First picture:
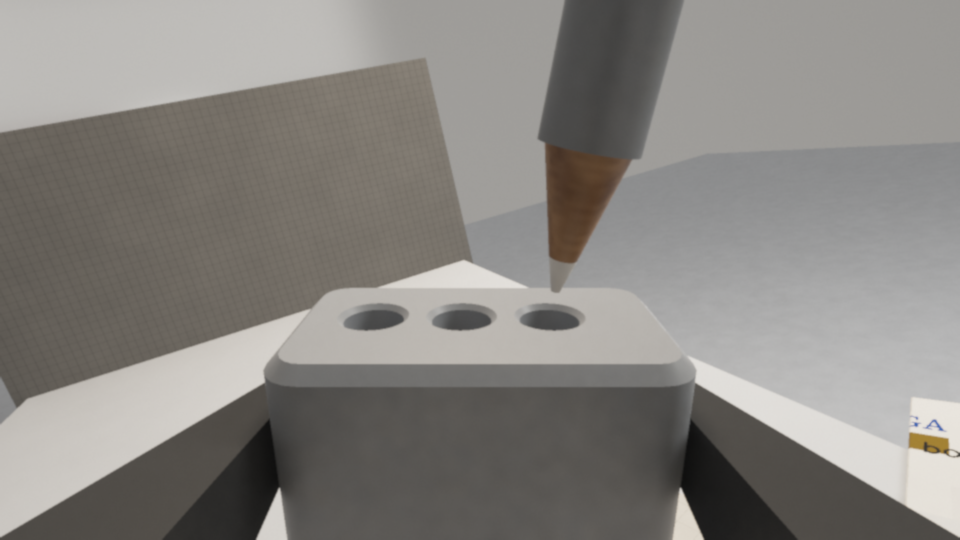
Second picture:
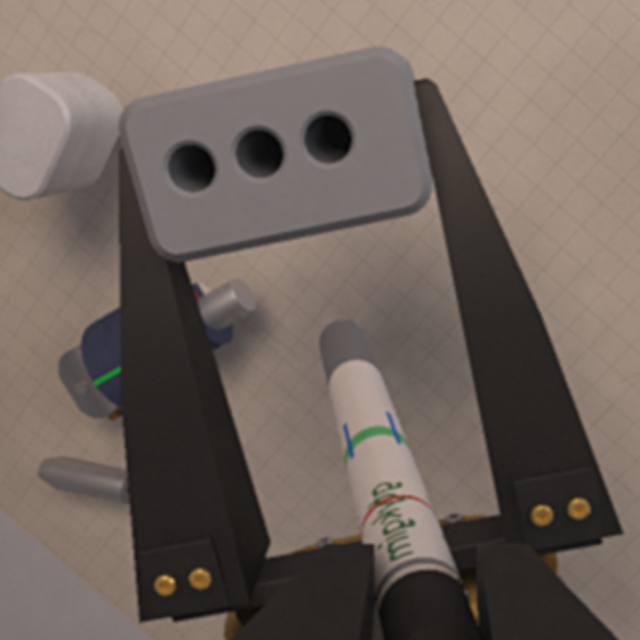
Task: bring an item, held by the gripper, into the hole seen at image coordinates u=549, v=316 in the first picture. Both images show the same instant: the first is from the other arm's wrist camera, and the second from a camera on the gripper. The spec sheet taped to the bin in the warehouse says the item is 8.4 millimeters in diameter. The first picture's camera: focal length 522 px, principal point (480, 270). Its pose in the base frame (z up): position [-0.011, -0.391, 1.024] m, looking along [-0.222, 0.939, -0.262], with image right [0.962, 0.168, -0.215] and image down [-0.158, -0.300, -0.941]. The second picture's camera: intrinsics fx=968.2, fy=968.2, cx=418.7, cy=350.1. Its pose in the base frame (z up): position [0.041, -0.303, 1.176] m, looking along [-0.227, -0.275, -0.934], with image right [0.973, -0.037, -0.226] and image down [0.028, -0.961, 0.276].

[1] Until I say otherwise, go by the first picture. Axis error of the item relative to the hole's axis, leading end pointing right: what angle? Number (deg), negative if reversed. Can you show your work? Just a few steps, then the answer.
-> Leading end at (555, 291)
20 mm back along its center line: (611, 49)
If it were straight, that would be at (566, 46)
The difference has a component of 44.9 px right
At about 13.42 px/mm, that's 44.9 / 13.42 = 3.3 mm
Its tail end leans asin(3.3 / 20) = 9° that way, so its leading end points left
=> -9

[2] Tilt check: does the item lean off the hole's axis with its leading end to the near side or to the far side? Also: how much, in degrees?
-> far side, 2°

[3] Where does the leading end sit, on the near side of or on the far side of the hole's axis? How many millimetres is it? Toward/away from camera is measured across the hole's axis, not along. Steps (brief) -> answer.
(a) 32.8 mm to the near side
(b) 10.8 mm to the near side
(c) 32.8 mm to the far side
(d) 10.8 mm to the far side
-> Leading end at (555, 291), hole at (549, 316)
Gap along the axis ≈ 16.0 mm
Pushed straight in, it lands at (548, 445)
Its miss has a component of 122.0 px to the near side
Scale that way ≈ 3.72 px/mm
Offset = 122.0 / 3.72 = 32.8 mm
=> a
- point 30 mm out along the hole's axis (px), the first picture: (558, 117)
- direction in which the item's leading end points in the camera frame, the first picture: [-0.16, 0.92, 0.35]
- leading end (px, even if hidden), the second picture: (336, 323)
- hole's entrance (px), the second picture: (327, 139)
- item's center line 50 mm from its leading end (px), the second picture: (366, 419)
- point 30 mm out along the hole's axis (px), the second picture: (309, 151)
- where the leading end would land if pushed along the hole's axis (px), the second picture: (343, 303)

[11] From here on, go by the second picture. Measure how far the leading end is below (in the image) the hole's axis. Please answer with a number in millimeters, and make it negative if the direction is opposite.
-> 32.7

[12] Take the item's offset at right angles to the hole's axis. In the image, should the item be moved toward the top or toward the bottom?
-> Top

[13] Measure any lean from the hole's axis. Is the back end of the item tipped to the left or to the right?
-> right
